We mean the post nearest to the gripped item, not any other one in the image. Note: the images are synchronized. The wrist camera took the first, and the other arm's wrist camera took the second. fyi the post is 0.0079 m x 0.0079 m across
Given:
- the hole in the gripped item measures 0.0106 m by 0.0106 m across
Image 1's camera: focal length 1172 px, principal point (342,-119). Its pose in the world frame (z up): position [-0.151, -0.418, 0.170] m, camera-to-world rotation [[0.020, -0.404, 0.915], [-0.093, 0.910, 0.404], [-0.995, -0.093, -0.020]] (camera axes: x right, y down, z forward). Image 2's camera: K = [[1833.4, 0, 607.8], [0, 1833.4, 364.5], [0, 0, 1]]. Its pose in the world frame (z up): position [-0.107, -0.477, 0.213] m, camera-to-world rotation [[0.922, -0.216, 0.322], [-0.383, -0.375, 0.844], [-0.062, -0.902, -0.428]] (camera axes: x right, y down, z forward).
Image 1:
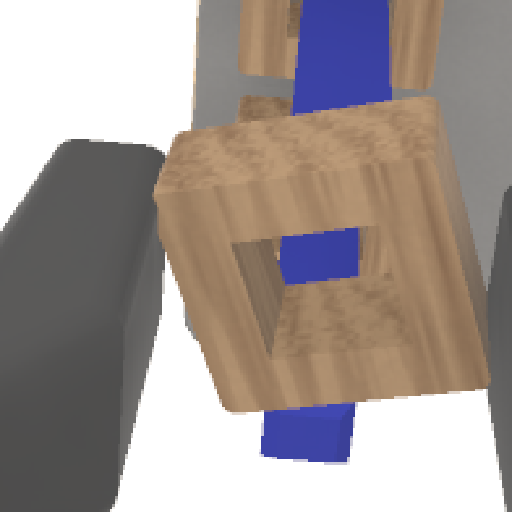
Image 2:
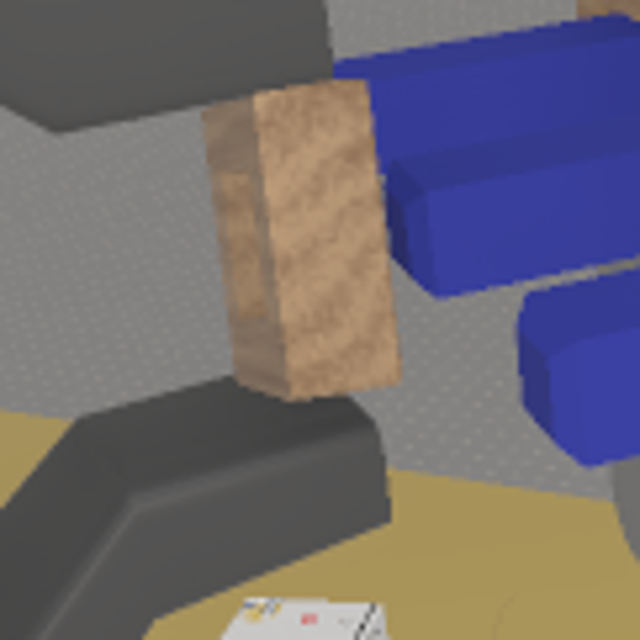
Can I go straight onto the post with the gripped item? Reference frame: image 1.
No. Tilt the gripped item's rear end 5.0° to the right, pivoting on its leading end. Roll it 19.2° clockwise, as seen from its rear end. Move the gripped item 1.5 mm nearer to the camera. Then slide it straight on.
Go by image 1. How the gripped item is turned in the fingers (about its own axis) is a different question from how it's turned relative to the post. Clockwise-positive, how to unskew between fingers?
+19.2°
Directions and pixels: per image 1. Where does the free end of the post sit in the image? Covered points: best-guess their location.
(336,181)
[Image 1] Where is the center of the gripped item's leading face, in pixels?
(334,222)
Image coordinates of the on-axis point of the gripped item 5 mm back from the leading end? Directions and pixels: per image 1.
(326,269)
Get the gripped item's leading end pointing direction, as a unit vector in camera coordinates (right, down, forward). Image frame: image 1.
[0.11, -0.40, 0.91]
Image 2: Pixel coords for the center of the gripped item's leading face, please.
(350,234)
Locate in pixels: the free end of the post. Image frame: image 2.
(396,232)
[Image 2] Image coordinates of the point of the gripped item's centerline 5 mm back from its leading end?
(279,242)
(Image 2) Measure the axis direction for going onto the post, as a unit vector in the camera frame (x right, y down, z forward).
[0.92, -0.22, 0.32]
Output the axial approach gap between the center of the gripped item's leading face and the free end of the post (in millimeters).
2.9
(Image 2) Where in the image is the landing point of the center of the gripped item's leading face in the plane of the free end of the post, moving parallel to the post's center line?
(390,226)
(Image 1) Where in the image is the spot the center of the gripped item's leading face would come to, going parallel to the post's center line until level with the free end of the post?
(335,197)
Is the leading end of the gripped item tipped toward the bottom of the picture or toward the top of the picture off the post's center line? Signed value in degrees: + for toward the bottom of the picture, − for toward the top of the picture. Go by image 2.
4.7
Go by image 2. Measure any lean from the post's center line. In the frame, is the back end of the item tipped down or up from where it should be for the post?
up
